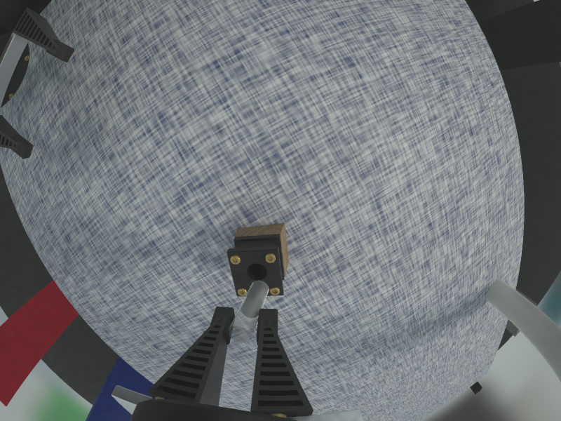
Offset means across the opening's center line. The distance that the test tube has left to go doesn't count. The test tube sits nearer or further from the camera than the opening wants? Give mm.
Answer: Further, 4.2 mm.
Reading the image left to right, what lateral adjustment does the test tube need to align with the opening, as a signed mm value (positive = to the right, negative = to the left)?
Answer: -4.4 mm
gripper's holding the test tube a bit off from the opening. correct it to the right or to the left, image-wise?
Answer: to the left
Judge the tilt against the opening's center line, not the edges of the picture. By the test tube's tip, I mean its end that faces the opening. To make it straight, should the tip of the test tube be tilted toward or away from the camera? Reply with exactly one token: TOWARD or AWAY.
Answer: TOWARD
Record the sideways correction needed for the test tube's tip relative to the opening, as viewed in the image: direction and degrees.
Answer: Left, 6°
